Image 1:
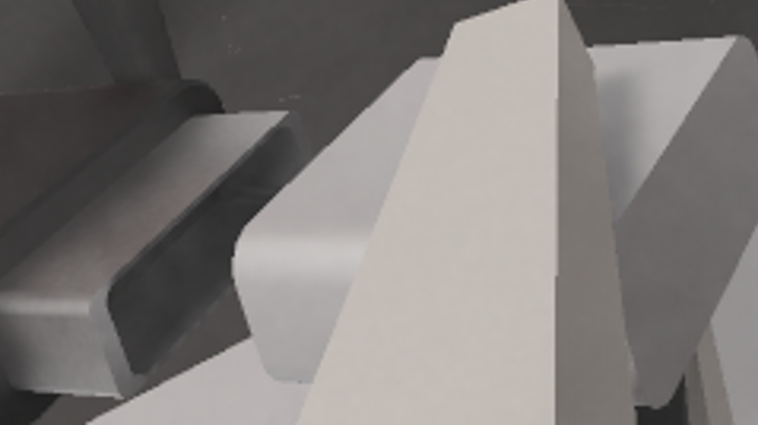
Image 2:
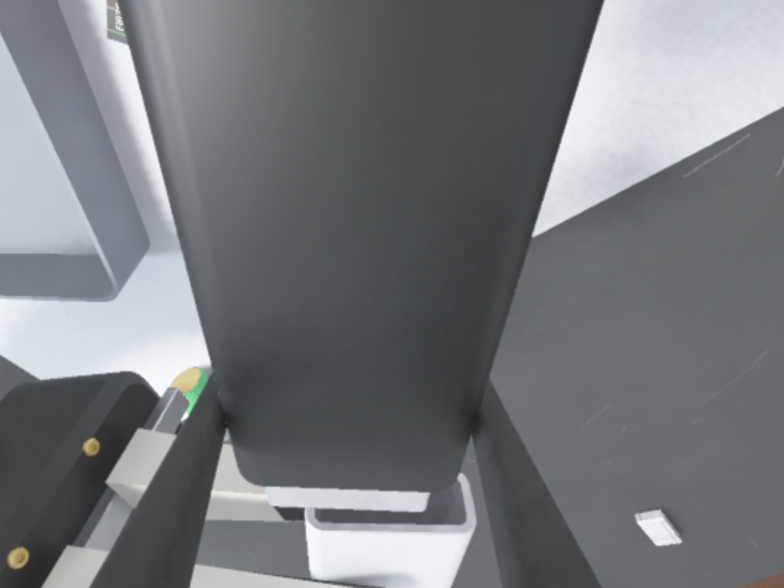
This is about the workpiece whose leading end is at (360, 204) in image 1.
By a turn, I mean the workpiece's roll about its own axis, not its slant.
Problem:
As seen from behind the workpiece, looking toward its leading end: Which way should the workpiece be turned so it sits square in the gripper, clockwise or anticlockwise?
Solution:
Anticlockwise
